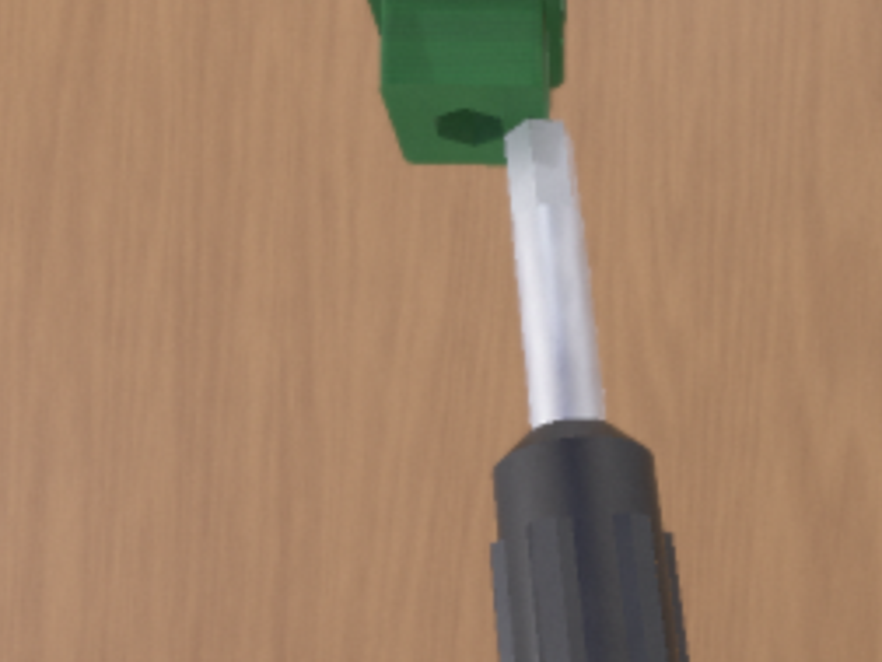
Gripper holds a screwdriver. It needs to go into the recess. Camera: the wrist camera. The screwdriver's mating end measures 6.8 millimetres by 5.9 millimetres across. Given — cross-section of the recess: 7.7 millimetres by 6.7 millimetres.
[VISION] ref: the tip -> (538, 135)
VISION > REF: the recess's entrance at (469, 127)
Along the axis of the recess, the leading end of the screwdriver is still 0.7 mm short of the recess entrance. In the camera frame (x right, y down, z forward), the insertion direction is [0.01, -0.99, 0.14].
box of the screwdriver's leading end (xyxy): [510, 118, 566, 152]
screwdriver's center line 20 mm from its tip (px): (557, 318)
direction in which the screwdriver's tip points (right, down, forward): [-0.11, -0.95, 0.28]
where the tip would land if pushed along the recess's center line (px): (538, 128)
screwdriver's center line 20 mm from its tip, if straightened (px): (534, 332)

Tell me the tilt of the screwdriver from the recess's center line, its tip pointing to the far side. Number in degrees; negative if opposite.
9

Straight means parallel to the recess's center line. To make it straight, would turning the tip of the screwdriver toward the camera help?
Yes

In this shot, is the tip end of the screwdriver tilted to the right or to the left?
It's tilted to the left.

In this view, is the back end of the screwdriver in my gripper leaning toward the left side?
No

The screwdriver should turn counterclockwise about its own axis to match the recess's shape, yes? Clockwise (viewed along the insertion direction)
no

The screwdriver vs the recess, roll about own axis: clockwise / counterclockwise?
counterclockwise
